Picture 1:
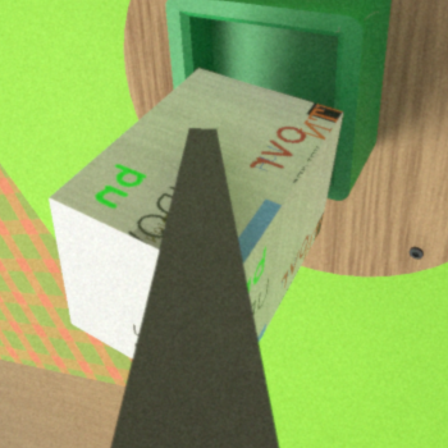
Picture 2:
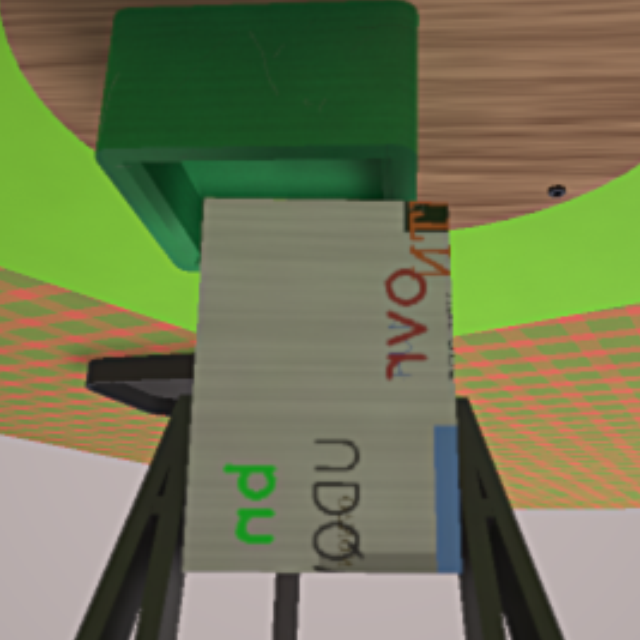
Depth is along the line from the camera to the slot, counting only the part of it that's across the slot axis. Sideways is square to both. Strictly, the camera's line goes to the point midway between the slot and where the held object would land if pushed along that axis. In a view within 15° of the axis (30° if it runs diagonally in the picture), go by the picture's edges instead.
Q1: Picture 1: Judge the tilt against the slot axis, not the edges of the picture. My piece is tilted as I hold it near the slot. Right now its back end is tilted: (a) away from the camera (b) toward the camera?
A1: a
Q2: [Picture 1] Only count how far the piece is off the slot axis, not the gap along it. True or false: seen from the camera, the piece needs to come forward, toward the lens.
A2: True
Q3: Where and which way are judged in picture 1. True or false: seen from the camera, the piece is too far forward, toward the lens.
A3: False
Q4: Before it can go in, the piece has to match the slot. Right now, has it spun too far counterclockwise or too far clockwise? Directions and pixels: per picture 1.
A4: clockwise
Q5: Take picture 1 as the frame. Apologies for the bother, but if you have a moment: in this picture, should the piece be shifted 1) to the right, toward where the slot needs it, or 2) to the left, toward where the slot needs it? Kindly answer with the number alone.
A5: 2
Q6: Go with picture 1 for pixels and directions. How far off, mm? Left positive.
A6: -10.4 mm
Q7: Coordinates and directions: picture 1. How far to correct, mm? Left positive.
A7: 10.4 mm
